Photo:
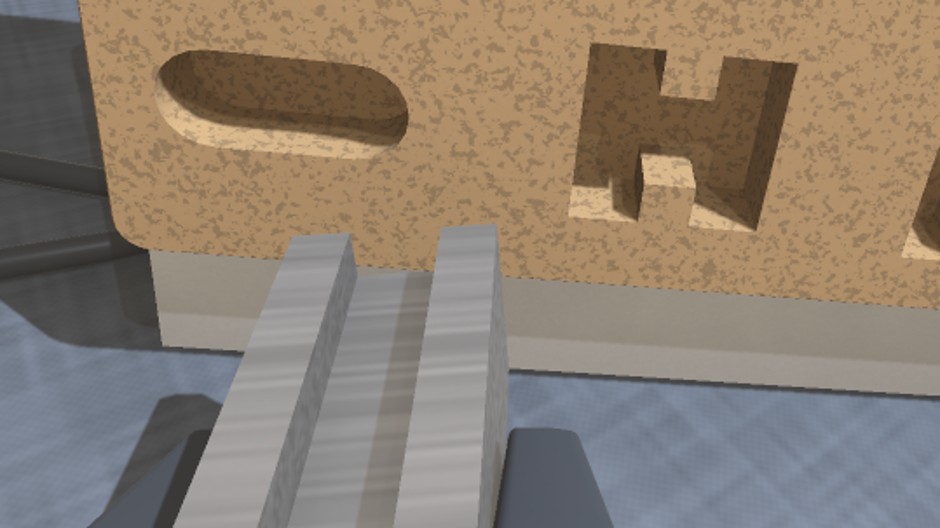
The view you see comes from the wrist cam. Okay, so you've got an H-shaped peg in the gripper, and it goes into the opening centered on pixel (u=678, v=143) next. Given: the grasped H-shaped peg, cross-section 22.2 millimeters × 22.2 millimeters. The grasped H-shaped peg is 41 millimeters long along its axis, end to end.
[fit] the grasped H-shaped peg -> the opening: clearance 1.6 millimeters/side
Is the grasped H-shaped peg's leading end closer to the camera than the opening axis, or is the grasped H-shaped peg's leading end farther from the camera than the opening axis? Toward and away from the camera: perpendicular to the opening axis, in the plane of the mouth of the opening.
farther

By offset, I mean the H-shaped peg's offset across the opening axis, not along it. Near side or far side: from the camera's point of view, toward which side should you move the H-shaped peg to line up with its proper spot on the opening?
Near side

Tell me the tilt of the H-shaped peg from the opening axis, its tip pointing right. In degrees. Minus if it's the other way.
-3

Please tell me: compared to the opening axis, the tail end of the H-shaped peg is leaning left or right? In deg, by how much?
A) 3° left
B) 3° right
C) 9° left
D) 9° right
B

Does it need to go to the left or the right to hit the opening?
right

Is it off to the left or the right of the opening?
left

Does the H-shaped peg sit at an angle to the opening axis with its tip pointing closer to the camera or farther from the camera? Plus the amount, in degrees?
1° closer

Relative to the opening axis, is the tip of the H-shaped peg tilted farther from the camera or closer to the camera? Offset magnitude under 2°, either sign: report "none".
none

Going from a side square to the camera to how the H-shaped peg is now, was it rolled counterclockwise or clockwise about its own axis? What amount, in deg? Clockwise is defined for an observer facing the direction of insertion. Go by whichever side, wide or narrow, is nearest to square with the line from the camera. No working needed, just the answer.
15° counterclockwise

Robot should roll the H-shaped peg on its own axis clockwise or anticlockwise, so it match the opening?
clockwise
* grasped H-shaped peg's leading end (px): [408, 298]
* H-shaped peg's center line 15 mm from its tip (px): [388, 402]
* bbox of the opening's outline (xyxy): [569, 44, 795, 230]
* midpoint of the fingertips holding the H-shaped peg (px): [390, 445]
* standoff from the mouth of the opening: 12.0 mm
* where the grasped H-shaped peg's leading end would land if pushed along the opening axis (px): [426, 235]
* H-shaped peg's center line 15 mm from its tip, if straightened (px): [380, 400]
